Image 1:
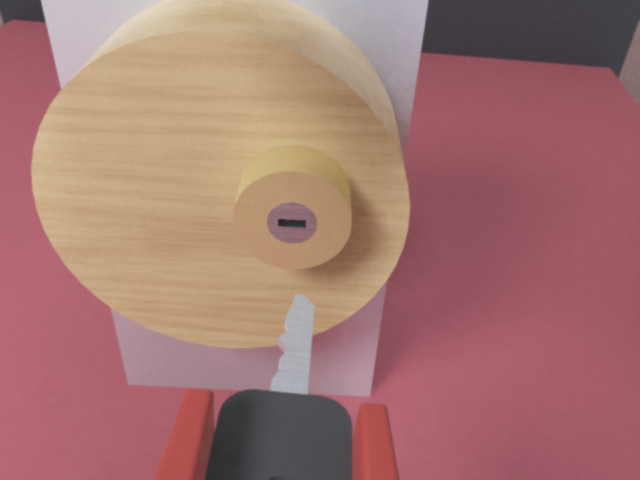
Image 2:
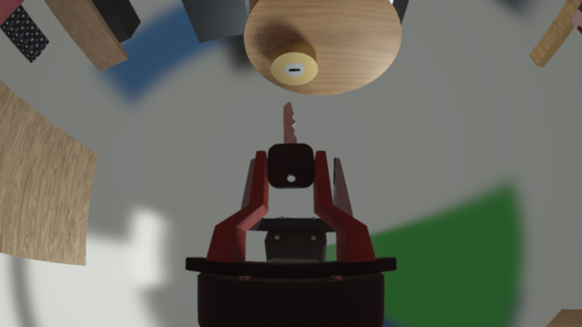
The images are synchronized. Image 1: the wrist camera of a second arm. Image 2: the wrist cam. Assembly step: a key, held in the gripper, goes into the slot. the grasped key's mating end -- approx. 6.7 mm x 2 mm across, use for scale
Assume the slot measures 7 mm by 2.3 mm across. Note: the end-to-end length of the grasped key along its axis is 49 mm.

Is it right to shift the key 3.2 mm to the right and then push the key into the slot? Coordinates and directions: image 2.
Not yet. Roll the key 3° anticlockwise, as seen from its back end. Then make that move, and guide it straight in.
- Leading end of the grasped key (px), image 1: (299, 297)
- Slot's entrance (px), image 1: (292, 223)
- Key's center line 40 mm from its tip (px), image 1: (280, 466)
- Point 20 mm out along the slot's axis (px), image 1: (286, 274)
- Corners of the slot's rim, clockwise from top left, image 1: (277, 218), (306, 220), (305, 227), (277, 226)
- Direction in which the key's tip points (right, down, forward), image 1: [0.06, -0.60, 0.80]
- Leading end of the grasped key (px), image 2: (289, 103)
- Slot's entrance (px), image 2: (294, 70)
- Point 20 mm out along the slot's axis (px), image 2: (294, 93)
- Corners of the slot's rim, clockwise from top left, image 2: (288, 68), (299, 68), (300, 71), (289, 71)
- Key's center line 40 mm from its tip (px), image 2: (291, 169)
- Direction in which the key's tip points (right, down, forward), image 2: [-0.02, -0.92, 0.38]
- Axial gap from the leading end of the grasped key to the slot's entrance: 27.5 mm
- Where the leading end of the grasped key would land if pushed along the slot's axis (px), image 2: (289, 70)
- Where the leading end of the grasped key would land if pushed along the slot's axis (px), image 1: (304, 223)

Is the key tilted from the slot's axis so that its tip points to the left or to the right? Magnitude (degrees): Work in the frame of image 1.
Right, 1°

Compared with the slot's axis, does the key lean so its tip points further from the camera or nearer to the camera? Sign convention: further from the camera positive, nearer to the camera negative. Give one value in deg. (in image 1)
0
